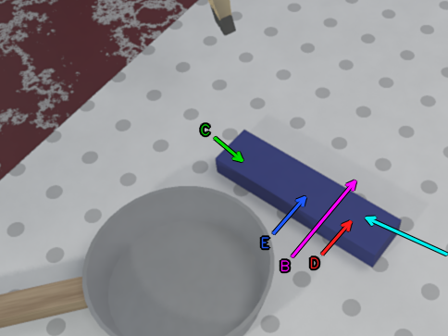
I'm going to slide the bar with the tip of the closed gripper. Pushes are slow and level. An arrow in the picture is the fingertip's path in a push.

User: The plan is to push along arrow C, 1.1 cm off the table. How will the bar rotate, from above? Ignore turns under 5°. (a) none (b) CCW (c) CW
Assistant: a
